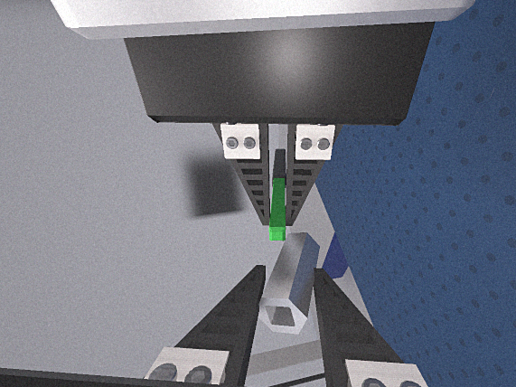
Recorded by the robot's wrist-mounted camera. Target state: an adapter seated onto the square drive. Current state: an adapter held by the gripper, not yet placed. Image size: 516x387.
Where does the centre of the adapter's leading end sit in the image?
x=300, y=246
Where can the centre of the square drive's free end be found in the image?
x=277, y=235
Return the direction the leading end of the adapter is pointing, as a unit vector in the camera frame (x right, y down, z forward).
[0.26, -0.40, 0.88]
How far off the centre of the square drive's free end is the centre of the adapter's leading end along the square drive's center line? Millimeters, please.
8 mm
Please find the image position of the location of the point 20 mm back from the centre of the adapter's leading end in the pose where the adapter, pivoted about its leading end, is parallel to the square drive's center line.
x=304, y=275
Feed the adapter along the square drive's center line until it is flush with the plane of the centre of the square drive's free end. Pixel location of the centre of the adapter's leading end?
x=299, y=237
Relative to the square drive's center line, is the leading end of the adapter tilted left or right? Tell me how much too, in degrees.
Right, 15 degrees
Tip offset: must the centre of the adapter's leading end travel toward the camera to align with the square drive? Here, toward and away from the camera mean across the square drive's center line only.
Yes
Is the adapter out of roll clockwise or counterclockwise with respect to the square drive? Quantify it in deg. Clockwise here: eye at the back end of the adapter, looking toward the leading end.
Counterclockwise, 14 degrees
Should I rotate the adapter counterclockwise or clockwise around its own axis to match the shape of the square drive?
Clockwise
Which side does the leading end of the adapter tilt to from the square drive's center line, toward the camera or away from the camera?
Away
